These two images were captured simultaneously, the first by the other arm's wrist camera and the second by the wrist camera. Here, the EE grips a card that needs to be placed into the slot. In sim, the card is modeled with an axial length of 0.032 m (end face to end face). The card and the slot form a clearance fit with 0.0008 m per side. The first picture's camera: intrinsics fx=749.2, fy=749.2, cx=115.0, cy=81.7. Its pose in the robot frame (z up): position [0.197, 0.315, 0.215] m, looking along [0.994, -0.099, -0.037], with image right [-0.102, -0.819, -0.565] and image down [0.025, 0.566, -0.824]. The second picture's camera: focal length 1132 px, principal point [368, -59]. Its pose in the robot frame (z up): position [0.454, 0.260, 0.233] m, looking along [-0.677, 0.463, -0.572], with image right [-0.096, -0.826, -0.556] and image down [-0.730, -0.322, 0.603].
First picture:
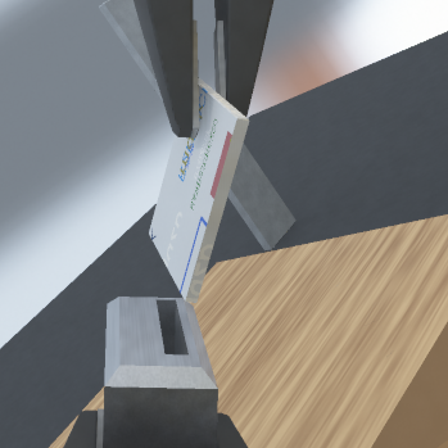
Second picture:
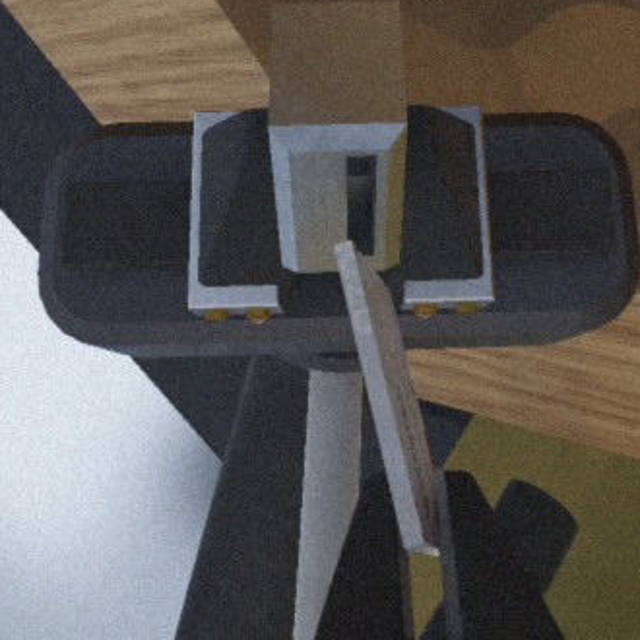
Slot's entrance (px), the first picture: [170, 324]
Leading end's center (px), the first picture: [170, 266]
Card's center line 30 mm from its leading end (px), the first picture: [214, 107]
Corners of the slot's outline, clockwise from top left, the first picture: [156, 299], [175, 300], [188, 354], [164, 354]
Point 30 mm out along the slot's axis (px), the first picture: [175, 153]
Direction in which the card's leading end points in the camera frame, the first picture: [-0.23, 0.95, 0.22]
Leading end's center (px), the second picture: [362, 266]
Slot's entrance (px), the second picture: [361, 209]
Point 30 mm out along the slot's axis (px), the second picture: [369, 445]
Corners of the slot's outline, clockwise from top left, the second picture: [346, 156], [376, 155], [374, 255], [347, 256]
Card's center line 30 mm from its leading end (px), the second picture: [427, 531]
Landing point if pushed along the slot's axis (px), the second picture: [360, 198]
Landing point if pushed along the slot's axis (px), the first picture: [169, 319]
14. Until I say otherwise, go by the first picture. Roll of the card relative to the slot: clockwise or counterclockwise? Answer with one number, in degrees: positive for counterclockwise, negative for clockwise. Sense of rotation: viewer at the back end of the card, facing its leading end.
+13
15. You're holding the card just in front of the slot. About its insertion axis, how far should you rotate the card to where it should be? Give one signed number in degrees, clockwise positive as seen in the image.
+13°
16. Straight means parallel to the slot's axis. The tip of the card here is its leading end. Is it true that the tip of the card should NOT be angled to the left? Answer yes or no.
yes
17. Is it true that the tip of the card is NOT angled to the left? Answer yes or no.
no
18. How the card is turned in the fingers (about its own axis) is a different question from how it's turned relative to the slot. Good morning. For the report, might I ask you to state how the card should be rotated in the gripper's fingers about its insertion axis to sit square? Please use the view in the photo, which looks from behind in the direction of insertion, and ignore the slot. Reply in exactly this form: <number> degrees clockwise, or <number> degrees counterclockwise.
12 degrees clockwise
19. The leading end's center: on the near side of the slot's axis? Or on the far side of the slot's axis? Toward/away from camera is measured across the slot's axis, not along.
Far side
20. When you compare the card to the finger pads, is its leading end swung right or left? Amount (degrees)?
Left, 12°
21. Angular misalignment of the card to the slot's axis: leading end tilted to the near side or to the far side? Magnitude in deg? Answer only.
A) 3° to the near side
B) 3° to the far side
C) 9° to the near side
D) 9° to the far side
D
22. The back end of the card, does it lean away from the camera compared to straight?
No
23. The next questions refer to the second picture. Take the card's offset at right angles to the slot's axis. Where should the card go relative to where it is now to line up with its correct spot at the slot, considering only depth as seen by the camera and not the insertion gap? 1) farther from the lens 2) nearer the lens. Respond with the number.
1
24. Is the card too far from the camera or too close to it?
Too close to the camera, by 2.7 mm.
